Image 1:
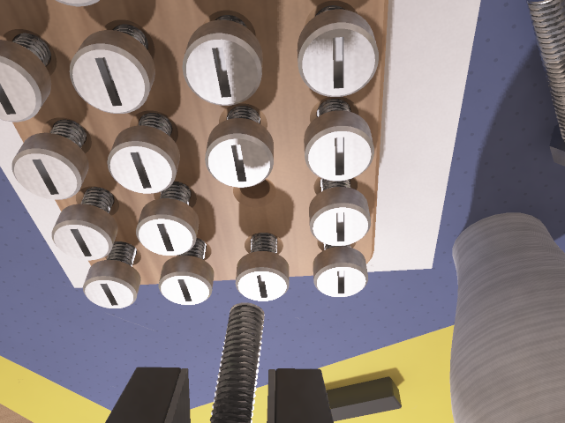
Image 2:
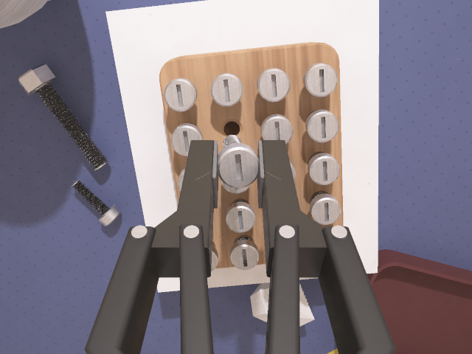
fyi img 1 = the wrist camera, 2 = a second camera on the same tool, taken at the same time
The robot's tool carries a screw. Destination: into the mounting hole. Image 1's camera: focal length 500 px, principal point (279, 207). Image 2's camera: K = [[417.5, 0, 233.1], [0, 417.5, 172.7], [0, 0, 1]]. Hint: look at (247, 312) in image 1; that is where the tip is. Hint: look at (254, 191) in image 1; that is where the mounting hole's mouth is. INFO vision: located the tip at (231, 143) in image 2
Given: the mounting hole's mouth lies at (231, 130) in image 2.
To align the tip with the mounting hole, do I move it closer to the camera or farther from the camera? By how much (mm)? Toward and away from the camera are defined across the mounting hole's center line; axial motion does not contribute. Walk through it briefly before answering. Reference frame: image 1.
Image 1: tip at (247, 312), mounting hole at (254, 191)
Image 2: tip at (231, 143), mounting hole at (231, 130)
Let g be the gap along the axis, d the offset away from image 1's camera, and s the offset to the right in image 1
s ≈ 0.0 mm
In image 1 it looks 26.8 mm out along the axis: 0.67 g + 0.75 d = 26.8
In image 2 it looks 5.7 mm out along the axis: 0.21 g - 0.98 d - 0.05 s = 5.7
Solving: g = 37.5 mm, d = 2.2 mm
Answer: closer, 2.2 mm
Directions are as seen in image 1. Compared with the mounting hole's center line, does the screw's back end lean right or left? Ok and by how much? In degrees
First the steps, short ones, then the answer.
Tip at (247, 312)
20 mm back along its center line: (234, 398)
If it were straight, that would be at (242, 399)
The difference has a component of 7.7 px left
At about 5.19 px/mm, that's 7.7 / 5.19 = 1.5 mm
Its back end leans asin(1.5 / 20) = 4° that way, so its tip points right
Answer: left, 4°
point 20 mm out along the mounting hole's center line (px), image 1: (251, 246)
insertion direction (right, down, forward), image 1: [0.00, -0.69, 0.73]
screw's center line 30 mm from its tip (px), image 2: (237, 163)
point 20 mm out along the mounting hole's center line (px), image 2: (231, 139)
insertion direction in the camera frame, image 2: [0.00, -0.31, 0.95]
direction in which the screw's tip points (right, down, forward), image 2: [-0.07, -0.31, 0.95]
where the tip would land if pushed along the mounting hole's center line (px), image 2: (232, 125)
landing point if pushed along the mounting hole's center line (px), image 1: (254, 198)
